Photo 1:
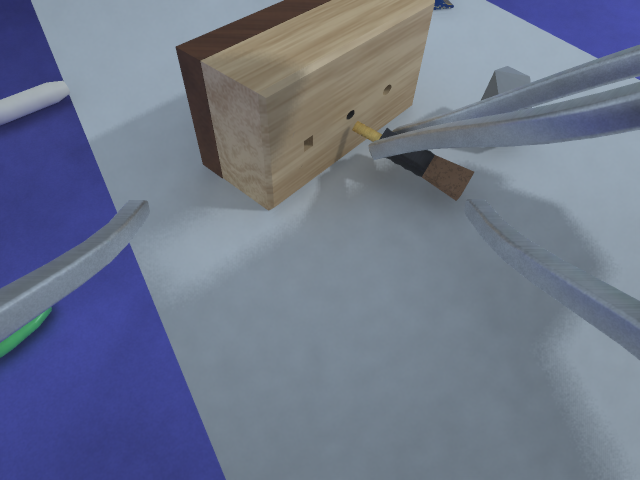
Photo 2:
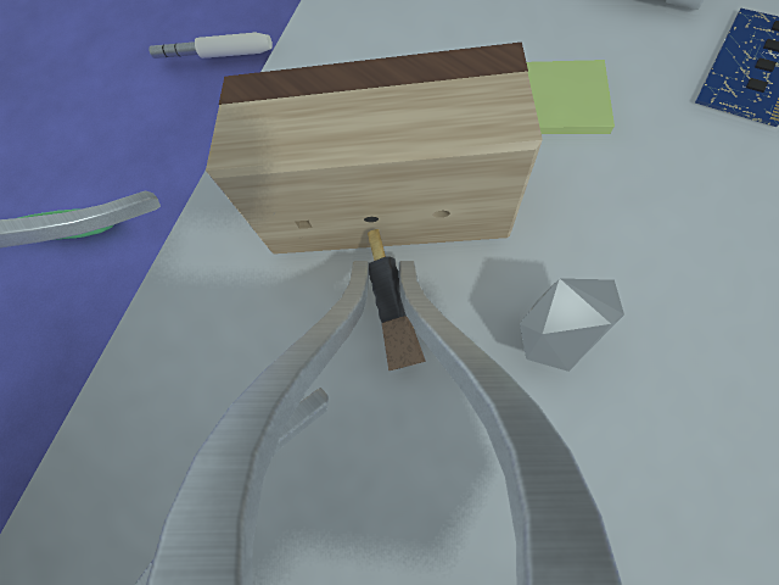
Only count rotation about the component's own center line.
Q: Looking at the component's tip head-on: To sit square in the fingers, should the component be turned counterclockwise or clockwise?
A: counterclockwise
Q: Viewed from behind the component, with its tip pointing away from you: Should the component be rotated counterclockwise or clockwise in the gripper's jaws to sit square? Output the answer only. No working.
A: clockwise
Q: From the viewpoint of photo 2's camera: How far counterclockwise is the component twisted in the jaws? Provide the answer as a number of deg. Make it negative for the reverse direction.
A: 26
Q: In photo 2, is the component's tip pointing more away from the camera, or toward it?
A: away
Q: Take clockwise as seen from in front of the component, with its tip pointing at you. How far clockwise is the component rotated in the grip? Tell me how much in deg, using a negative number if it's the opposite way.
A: 26
